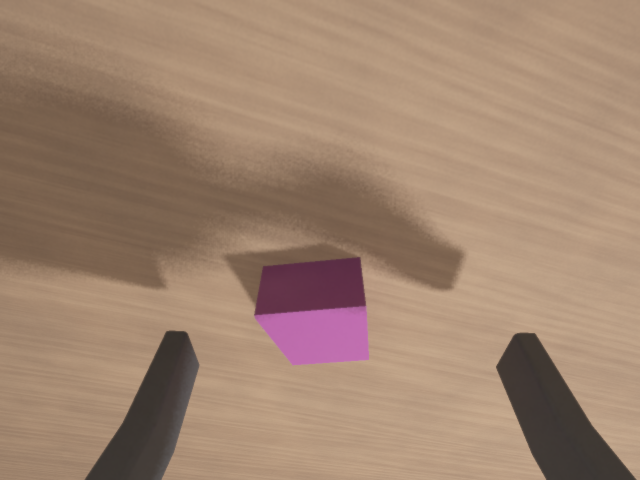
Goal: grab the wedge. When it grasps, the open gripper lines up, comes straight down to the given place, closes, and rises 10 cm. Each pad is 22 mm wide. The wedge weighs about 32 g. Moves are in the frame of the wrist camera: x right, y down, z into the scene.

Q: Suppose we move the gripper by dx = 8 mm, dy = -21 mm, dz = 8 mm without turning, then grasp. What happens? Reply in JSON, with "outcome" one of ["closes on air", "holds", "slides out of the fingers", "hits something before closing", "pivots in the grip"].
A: {"outcome": "holds"}

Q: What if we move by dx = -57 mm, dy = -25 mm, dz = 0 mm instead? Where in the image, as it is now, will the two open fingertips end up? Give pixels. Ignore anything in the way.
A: (28, 276) and (338, 278)

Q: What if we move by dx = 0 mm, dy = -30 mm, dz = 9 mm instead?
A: (202, 262) and (491, 264)

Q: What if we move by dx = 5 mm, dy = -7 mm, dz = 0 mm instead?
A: (207, 329) and (518, 331)

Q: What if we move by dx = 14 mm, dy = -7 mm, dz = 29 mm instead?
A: (251, 312) and (503, 313)

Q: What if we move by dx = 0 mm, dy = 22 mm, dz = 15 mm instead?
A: (207, 395) and (484, 397)

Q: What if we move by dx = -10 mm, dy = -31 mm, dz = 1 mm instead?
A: (165, 258) and (473, 260)
